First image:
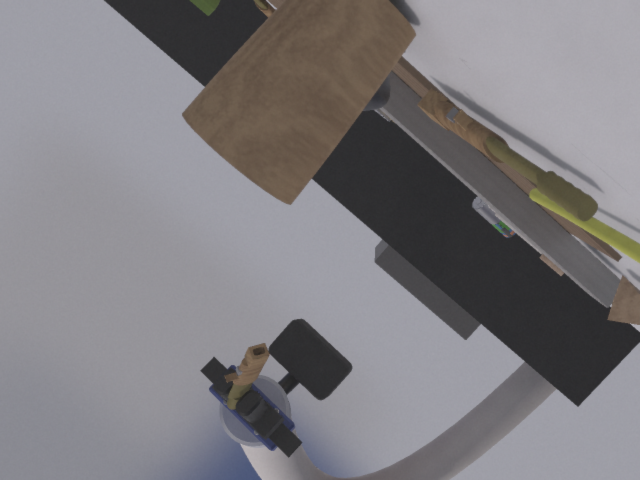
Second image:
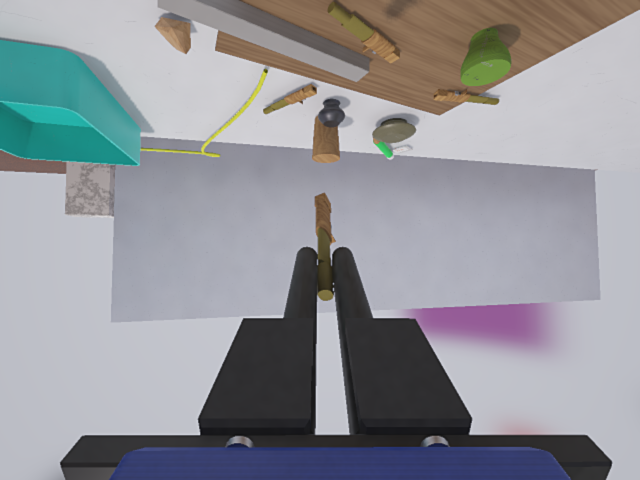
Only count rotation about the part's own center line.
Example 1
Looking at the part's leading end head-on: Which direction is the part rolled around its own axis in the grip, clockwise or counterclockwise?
clockwise
